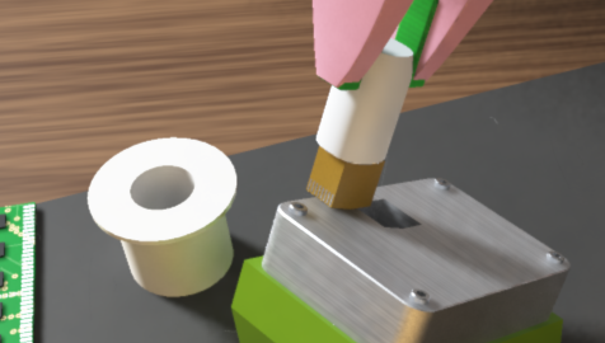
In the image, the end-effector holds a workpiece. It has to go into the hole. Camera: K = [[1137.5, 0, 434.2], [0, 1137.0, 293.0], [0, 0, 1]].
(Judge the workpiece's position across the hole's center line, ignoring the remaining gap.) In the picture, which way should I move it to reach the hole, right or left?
right
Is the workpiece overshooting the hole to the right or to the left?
left
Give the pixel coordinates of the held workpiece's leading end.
[335, 196]
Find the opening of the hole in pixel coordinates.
[387, 214]
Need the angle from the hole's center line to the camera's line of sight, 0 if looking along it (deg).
66 deg
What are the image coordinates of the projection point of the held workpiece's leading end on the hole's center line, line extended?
[387, 214]
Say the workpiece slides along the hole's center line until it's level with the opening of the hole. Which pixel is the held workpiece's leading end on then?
[335, 197]
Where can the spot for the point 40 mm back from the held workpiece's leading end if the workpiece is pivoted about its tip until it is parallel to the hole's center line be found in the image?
[376, 65]
